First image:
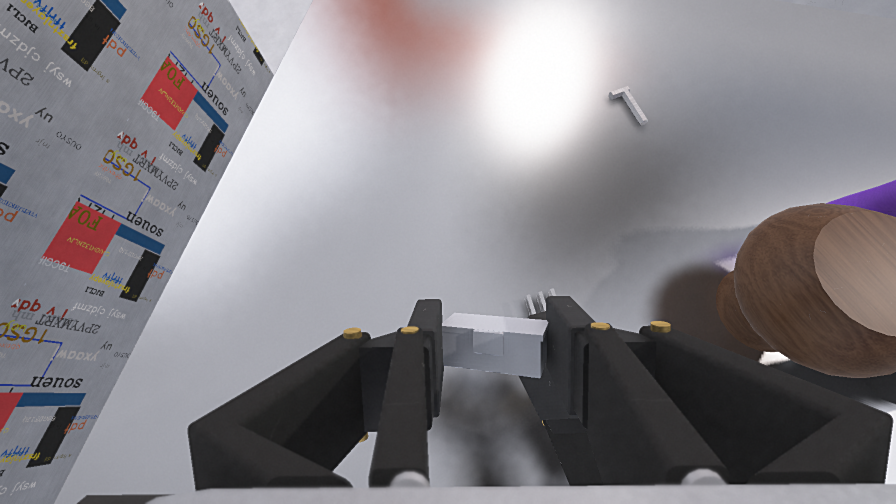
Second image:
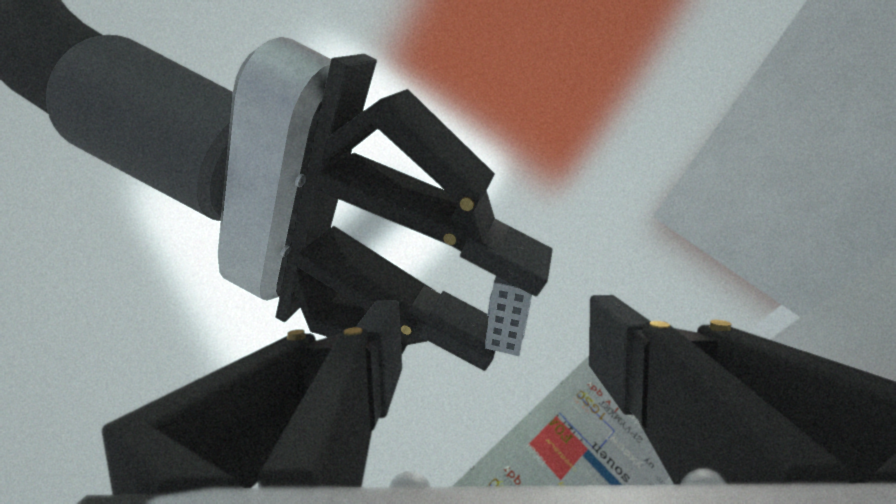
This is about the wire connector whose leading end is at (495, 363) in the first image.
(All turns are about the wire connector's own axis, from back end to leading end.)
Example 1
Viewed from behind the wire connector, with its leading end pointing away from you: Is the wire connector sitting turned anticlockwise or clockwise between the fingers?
clockwise

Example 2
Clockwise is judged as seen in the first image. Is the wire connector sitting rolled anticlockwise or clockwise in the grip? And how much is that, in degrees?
clockwise, 19 degrees

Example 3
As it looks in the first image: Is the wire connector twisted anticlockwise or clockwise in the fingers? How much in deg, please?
clockwise, 19 degrees

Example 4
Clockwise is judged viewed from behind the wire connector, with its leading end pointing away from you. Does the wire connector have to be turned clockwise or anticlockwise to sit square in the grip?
anticlockwise
